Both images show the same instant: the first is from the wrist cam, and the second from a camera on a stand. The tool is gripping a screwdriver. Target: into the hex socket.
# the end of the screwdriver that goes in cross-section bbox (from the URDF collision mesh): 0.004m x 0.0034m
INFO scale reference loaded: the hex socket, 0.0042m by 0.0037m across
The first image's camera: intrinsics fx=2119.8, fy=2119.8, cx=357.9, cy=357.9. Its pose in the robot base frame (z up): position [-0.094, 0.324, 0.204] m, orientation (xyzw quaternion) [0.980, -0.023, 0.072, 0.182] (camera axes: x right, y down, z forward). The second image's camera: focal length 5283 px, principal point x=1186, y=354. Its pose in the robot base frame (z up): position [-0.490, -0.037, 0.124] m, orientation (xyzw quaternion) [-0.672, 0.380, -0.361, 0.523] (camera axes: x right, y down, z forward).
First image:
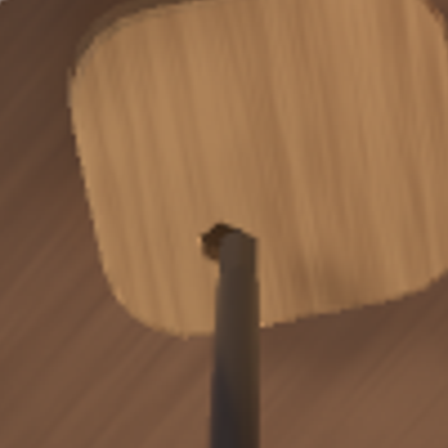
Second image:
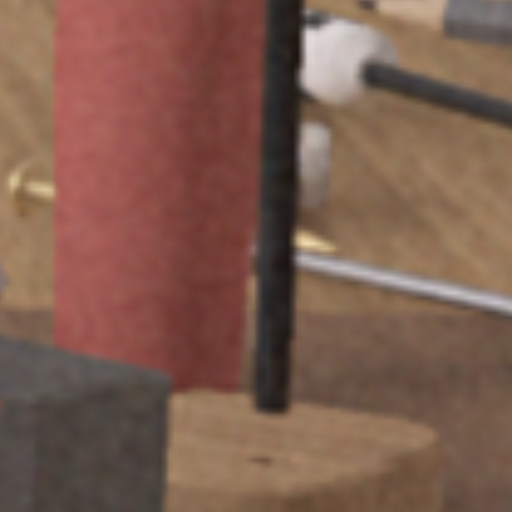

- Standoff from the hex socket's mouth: 4.5 mm
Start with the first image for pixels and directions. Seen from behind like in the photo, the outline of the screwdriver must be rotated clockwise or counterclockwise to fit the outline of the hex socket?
counterclockwise
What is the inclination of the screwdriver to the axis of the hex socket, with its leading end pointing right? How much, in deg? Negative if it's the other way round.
7
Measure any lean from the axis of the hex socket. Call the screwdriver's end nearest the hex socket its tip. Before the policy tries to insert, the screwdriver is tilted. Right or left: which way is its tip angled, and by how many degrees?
Right, 7 degrees
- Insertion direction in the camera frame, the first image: [-0.15, -0.35, 0.92]
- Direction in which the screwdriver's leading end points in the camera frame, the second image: [-0.08, 0.95, 0.31]
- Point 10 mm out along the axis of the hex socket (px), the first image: x=232, y=277
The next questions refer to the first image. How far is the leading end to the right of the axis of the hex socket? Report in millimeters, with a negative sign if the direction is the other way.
1.4
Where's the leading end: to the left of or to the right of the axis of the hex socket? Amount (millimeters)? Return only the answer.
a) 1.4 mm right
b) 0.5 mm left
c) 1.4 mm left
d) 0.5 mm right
a
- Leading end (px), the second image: x=272, y=411
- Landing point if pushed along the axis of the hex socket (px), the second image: x=270, y=456
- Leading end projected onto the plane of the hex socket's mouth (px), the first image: x=234, y=233
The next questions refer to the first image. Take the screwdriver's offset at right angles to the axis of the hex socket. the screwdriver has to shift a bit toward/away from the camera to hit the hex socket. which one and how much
away, 0.7 mm
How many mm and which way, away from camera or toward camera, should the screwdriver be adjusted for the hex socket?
0.7 mm away from the camera.
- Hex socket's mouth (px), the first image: x=222, y=244
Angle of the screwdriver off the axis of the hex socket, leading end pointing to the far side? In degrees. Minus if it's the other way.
-1
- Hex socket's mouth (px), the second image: x=271, y=459
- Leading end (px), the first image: x=238, y=247
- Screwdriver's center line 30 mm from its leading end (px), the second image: x=281, y=114
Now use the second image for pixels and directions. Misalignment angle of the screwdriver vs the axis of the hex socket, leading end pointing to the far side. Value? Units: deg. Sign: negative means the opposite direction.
7
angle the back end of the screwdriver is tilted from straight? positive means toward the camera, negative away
+7°
